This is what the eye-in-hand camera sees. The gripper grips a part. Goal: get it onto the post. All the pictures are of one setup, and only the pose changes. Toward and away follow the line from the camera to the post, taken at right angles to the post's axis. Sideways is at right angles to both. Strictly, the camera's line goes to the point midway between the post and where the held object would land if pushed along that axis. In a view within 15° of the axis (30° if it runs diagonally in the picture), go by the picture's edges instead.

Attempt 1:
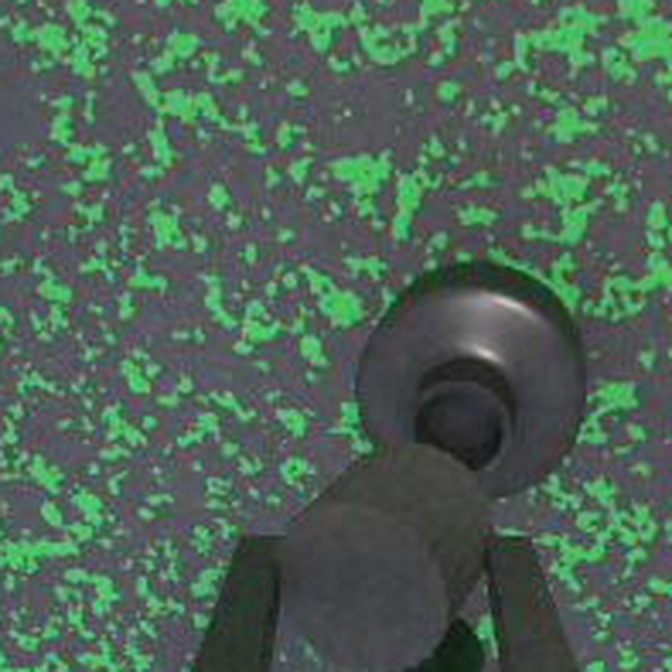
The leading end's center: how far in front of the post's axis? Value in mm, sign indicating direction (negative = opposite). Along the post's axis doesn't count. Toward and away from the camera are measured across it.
-5.4

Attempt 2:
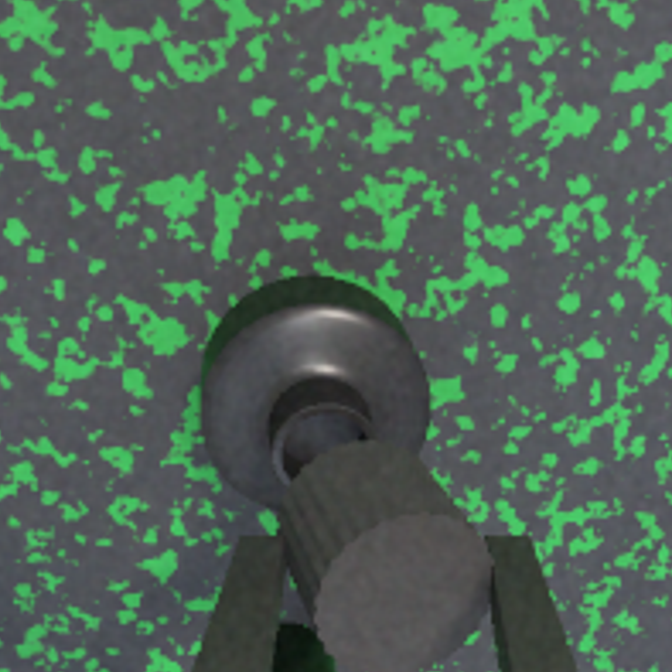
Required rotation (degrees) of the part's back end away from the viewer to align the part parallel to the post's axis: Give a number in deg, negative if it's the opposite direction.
-2
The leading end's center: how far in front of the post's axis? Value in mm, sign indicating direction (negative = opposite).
-0.5

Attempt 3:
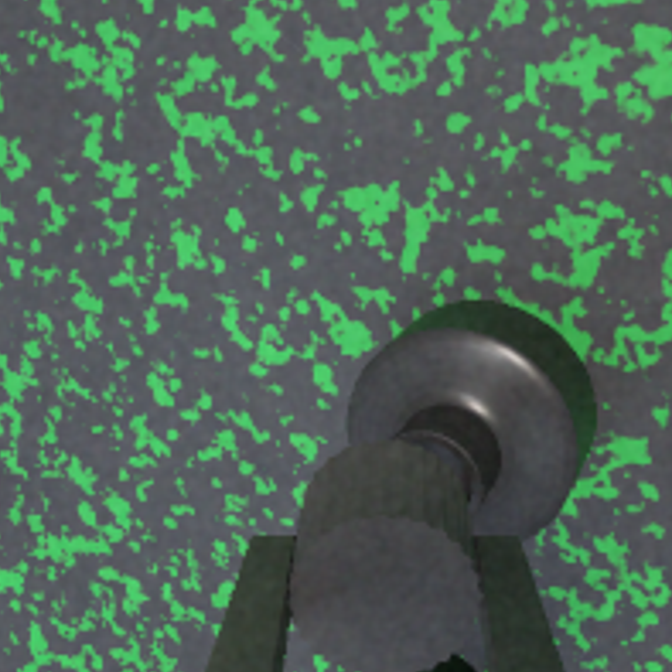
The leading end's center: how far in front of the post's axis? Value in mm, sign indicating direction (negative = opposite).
0.1

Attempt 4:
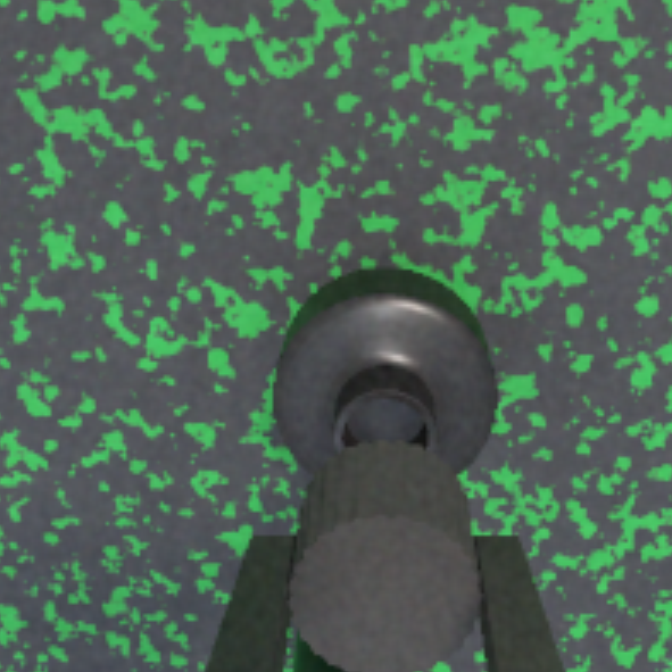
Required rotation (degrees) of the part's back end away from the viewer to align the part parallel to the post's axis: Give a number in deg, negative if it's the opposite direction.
0
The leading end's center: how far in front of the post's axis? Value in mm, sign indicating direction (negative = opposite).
0.0

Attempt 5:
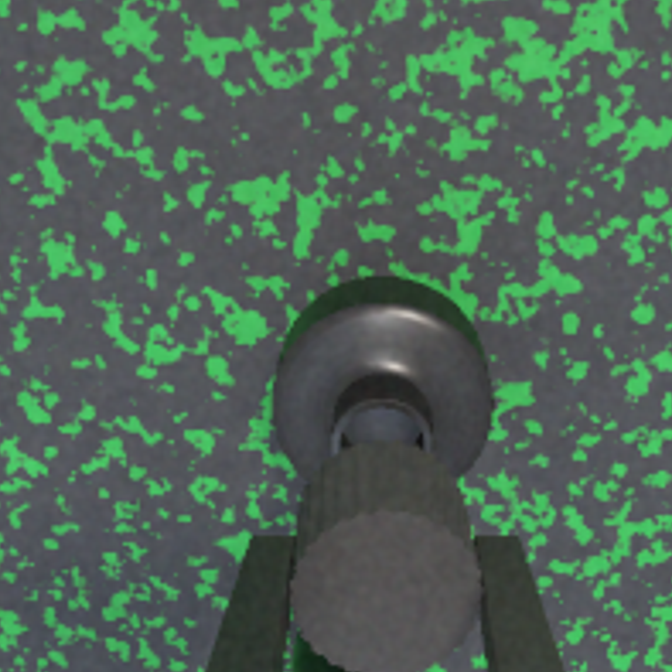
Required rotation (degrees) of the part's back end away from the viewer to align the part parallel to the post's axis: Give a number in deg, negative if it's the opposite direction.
2
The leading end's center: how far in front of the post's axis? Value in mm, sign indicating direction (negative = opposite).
1.8

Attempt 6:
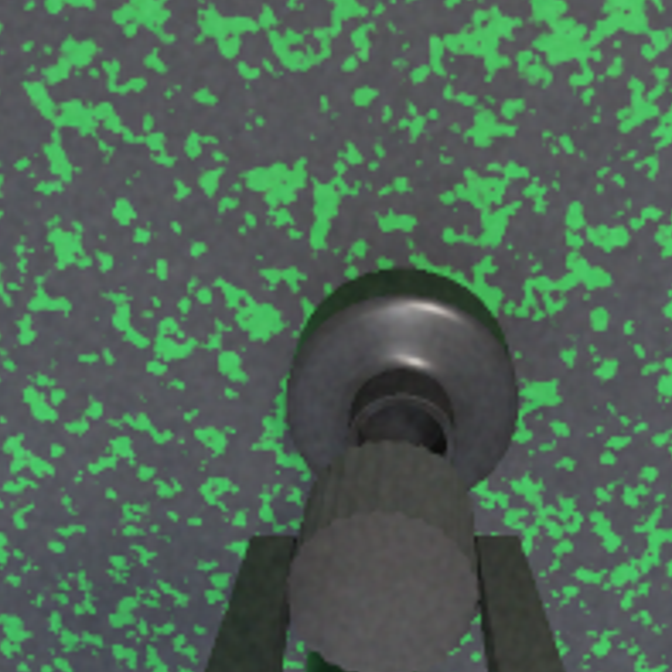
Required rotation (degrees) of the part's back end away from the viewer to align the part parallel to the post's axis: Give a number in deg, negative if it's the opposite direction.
1
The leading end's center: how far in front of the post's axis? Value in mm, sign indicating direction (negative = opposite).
-2.8
